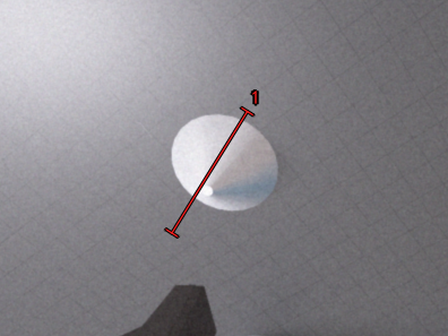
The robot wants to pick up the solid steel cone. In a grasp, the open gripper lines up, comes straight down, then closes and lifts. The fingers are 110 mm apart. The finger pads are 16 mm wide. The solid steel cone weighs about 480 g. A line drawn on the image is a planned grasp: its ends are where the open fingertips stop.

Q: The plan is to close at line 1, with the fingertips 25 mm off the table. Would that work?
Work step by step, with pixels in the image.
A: Open fingertips: (171, 233) and (247, 111)
Way in: clear.
The fingers overlap it by 14 mm from their tips.
They meet a corner or a slope.
That's too steep for friction to hold.
Answer: No
